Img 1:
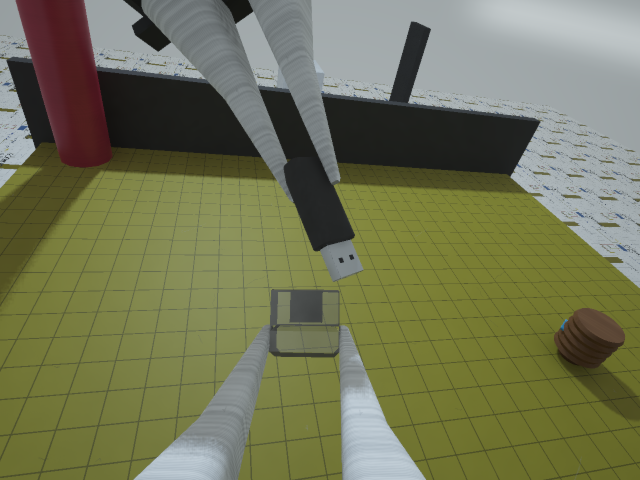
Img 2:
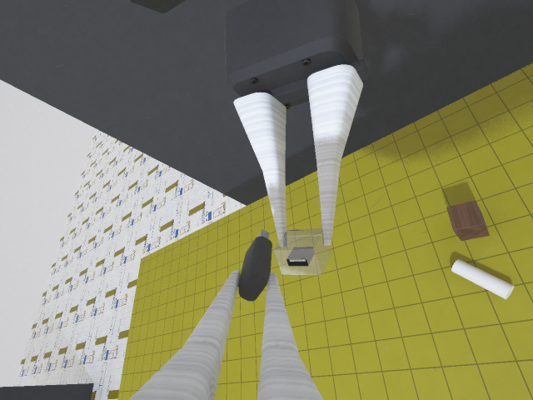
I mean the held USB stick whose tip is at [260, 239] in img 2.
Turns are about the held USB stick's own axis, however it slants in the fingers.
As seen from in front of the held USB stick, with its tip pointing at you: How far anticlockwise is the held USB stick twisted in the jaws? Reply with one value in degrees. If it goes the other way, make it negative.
+30
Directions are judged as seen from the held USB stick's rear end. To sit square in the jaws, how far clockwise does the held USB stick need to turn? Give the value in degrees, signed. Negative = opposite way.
-30
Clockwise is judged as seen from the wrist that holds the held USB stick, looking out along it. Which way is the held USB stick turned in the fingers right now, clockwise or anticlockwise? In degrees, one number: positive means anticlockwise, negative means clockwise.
-30
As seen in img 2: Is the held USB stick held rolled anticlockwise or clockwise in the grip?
clockwise
